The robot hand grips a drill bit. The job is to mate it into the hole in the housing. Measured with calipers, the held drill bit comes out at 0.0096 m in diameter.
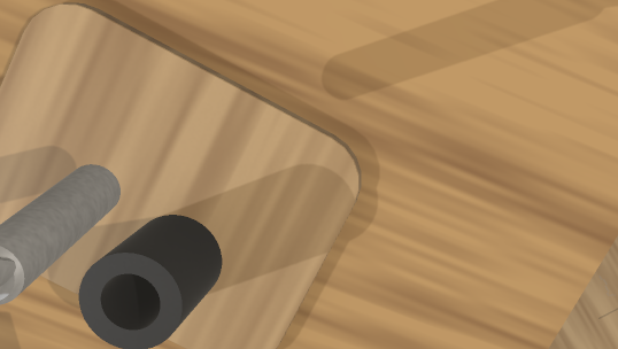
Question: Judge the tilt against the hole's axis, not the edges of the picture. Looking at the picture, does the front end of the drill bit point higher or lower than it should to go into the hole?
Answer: higher
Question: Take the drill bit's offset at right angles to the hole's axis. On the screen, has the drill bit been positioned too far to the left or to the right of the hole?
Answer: It has been positioned too far to the left.
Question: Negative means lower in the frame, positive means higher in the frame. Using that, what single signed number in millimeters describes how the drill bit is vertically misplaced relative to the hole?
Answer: +24.3 mm
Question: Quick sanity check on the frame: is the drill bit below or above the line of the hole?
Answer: Above
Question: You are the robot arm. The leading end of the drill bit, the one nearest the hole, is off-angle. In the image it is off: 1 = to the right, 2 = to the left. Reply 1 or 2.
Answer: 2
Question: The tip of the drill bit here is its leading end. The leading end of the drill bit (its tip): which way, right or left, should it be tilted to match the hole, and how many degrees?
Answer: Right, 2.9°
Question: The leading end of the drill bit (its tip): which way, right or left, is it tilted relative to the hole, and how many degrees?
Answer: Left, 2.9°
